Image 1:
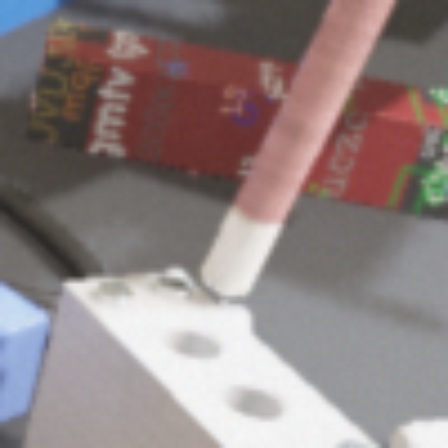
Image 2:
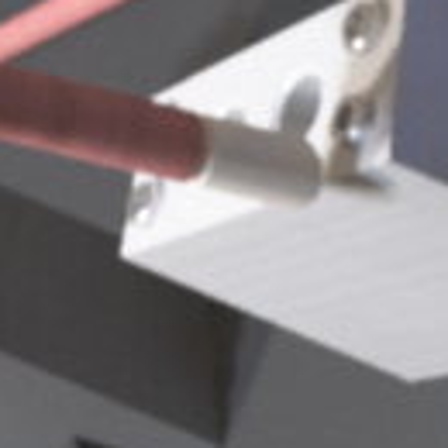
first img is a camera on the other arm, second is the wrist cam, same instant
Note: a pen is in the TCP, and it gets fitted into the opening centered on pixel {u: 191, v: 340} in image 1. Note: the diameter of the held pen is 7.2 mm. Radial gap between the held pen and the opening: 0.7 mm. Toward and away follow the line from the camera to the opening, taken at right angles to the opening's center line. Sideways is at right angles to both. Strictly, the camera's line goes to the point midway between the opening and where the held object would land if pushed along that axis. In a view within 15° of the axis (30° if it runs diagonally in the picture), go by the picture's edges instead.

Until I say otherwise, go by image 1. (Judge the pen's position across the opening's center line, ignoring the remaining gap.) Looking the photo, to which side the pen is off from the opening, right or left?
Right
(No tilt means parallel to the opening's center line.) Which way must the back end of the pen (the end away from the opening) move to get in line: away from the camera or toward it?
Toward it
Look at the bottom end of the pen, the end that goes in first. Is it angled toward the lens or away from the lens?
toward
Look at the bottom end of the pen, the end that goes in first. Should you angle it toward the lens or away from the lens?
away
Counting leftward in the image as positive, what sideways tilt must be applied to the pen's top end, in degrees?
8.1°
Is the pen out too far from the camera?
Yes
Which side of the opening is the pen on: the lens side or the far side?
the far side
